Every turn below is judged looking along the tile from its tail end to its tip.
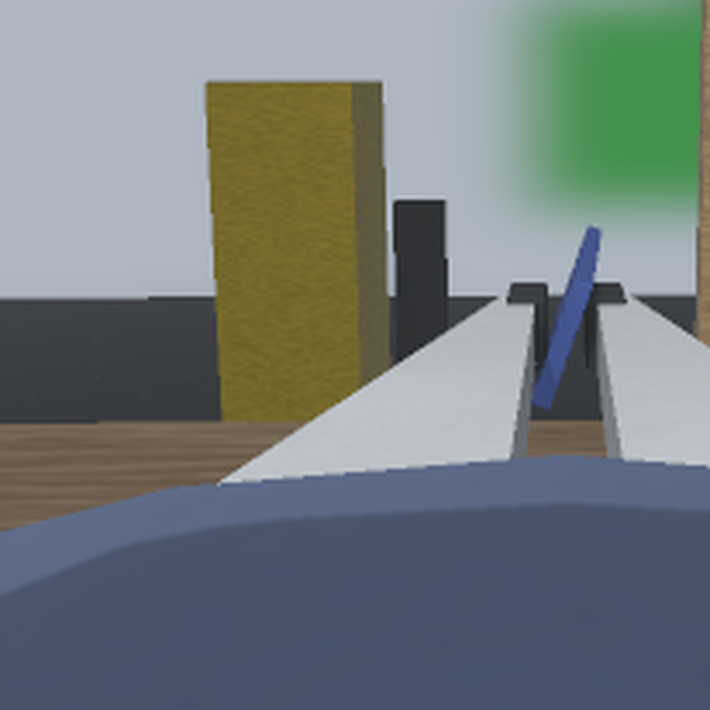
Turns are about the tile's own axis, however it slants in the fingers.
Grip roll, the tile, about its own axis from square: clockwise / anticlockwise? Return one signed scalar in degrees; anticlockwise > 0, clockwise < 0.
-19.1

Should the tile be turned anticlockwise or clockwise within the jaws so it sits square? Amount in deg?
Anticlockwise, 19.1°
